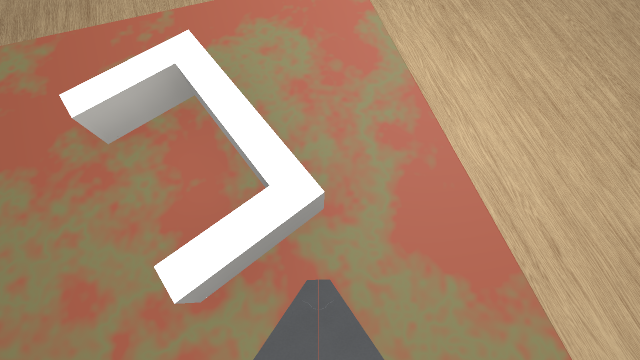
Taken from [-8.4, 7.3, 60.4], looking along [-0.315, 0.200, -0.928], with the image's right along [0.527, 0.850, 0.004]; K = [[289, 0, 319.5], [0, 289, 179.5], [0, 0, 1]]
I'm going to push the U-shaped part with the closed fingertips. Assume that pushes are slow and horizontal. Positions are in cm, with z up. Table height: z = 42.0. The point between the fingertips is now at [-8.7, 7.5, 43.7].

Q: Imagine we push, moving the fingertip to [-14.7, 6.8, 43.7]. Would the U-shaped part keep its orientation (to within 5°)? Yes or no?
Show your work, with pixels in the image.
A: The push goes from [318, 288] to [256, 205].
In the image, it goes mostly up.
The center of mass is at [211, 141].
The push's line passes through the center of mass.
Pushing up, through the center of mass, slides it with almost no turn.
Answer: Yes

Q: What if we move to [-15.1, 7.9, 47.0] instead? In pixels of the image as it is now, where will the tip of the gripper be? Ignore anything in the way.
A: [259, 168]

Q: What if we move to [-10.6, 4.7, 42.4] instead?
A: [261, 286]
